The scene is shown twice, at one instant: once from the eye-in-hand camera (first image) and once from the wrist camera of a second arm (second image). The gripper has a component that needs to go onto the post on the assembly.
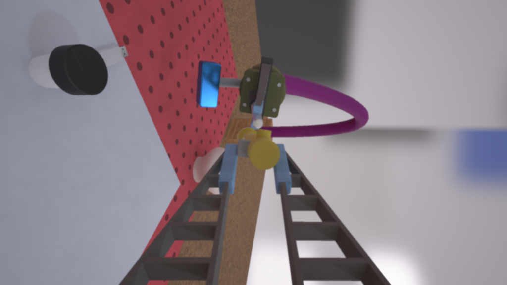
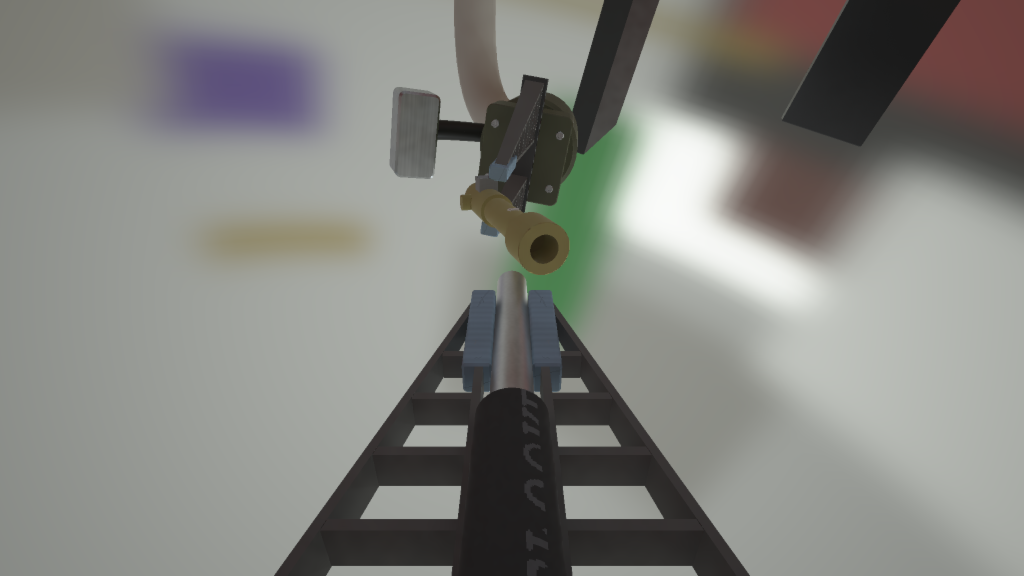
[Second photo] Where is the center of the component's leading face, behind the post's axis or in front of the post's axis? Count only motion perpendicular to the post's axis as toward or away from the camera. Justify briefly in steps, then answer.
The second photo: leading end at (544, 249), post at (511, 282)
The first photo: leading end at (247, 137), post at (257, 123)
Let g be the gap along the axis, d the offset away from the second photo's camera, and s the offset to the right in the second photo
s ≈ 10.6 mm
In the second photo it looks 10.3 mm out along the axis: 0.39 g - 0.91 d + 0.09 s = 10.3
In the first photo it looks 9.5 mm out along the axis: 0.32 g + 0.38 d + 0.87 s = 9.5
Solving: g = 8.7 mm, d = -6.6 mm
Answer: in front
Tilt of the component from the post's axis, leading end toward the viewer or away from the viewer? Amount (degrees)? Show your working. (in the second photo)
Leading end at (544, 249)
50 mm back along its center line: (500, 214)
If it were straight, that would be at (536, 208)
The difference has a component of 1.3 px away from the viewer
At about 2.44 px/mm, that's 1.3 / 2.44 = 0.5 mm
Its rear end leans asin(0.5 / 50) = 1° that way, so its leading end points toward the viewer
Answer: 1 degree toward
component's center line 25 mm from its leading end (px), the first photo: (250, 140)
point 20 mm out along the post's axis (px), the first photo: (259, 132)
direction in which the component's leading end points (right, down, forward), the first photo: [-0.11, -0.11, 0.99]
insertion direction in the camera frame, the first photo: [-0.03, -0.39, 0.92]
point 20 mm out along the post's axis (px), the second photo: (511, 259)
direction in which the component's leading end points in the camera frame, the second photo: [0.29, 0.35, -0.89]
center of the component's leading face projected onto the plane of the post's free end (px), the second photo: (546, 259)
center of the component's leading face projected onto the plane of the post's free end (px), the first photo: (247, 133)
